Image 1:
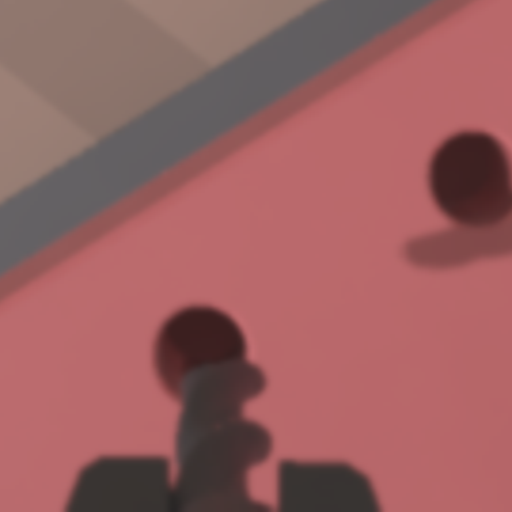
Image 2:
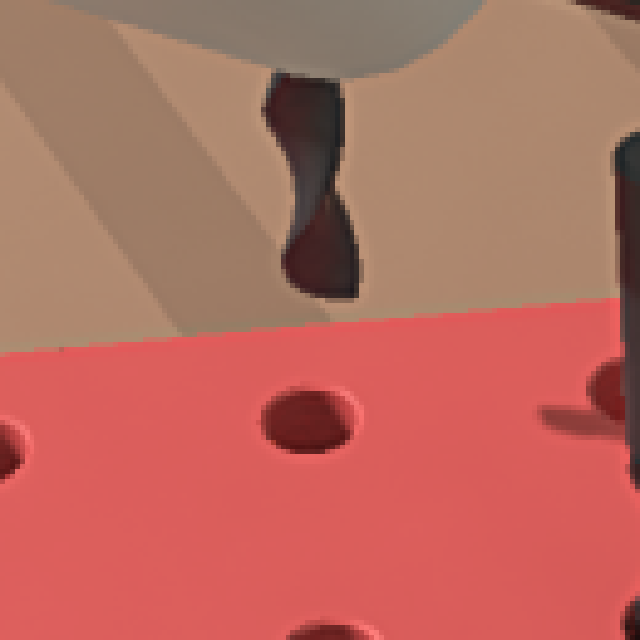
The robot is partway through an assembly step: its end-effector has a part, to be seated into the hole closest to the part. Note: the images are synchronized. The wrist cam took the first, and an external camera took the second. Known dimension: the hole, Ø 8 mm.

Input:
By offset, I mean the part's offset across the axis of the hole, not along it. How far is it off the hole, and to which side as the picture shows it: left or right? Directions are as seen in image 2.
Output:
2 mm to the right
